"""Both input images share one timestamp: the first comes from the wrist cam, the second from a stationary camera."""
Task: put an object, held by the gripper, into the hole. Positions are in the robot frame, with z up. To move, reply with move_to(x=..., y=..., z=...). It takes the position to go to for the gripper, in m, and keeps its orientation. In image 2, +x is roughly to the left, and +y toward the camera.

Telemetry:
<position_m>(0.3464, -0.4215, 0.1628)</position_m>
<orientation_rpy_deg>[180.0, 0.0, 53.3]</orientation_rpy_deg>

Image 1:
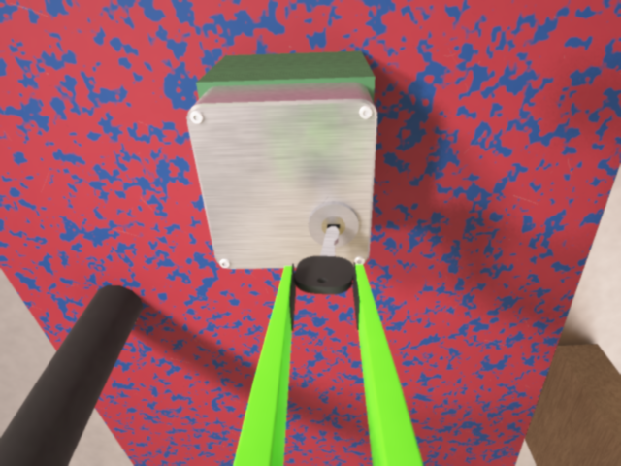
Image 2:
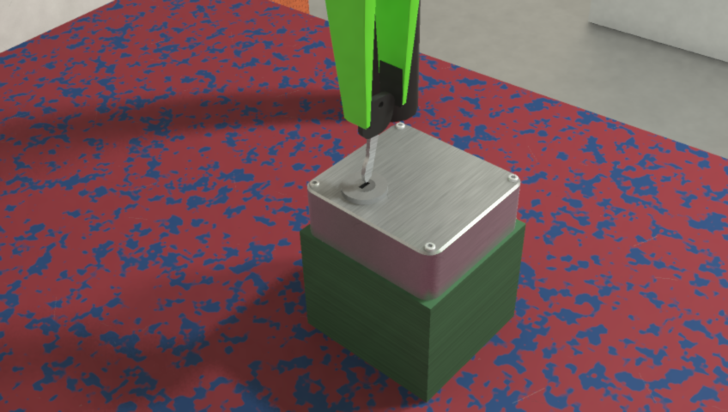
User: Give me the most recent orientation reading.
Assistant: [180.0, 0.0, 53.3]
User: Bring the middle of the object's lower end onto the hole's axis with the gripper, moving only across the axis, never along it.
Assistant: move_to(x=0.3470, y=-0.4220, z=0.1628)
